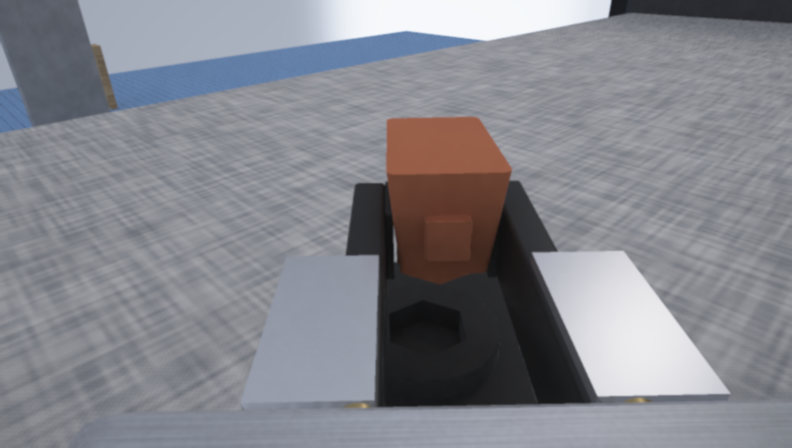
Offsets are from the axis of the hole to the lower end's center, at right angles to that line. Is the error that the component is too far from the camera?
No
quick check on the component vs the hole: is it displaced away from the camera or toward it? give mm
toward the camera, 3 mm
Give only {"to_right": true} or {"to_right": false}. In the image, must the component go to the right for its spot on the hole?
{"to_right": false}
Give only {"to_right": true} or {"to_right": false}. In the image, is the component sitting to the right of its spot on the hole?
{"to_right": true}
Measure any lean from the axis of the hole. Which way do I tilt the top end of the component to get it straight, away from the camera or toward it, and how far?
Toward the camera, 2.3 degrees
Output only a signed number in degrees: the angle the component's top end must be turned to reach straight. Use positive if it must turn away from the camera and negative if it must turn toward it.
-2.3
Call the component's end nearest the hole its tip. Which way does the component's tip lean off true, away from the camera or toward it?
Toward
